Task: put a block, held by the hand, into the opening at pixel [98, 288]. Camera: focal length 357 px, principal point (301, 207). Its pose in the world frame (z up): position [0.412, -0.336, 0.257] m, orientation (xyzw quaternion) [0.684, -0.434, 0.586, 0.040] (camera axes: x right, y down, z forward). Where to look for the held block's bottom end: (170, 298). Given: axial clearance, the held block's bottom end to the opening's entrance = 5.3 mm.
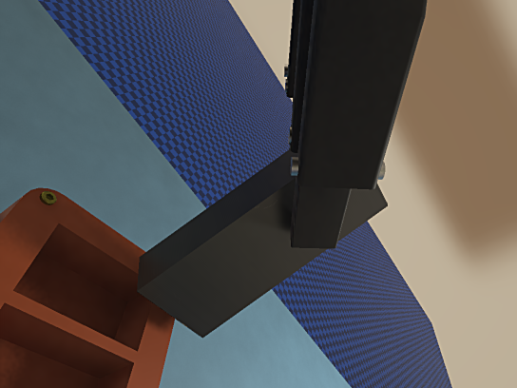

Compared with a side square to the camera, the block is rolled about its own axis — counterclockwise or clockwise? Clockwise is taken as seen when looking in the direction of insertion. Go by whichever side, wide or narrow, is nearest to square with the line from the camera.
counterclockwise
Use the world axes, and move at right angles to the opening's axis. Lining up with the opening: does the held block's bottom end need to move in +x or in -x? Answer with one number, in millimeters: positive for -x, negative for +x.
7.0
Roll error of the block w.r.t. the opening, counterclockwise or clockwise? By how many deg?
0.0°
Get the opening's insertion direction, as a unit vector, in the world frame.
[0.00, 0.00, -1.00]
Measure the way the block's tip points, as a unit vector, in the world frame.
[-0.32, 0.08, -0.95]
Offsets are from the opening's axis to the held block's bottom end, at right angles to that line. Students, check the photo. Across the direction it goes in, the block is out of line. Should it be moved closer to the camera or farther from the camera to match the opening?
Closer
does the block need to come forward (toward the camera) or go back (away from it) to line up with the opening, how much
forward, 19.6 mm
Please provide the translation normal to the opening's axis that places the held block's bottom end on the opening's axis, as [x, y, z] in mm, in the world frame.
[-7.0, 23.7, 0.0]
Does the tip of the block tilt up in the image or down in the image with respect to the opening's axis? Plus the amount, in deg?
down, 7.0°
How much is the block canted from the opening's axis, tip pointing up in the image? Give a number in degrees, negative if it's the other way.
-7.0
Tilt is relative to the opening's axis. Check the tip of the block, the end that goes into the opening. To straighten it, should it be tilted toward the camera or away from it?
Away from it
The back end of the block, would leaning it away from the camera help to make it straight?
No
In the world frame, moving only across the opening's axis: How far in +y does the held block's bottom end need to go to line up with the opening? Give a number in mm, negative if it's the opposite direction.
23.7
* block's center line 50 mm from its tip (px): (279, 220)
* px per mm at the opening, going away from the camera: 2.7
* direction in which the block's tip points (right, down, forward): [-0.81, 0.58, 0.01]
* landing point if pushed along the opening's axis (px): (160, 304)
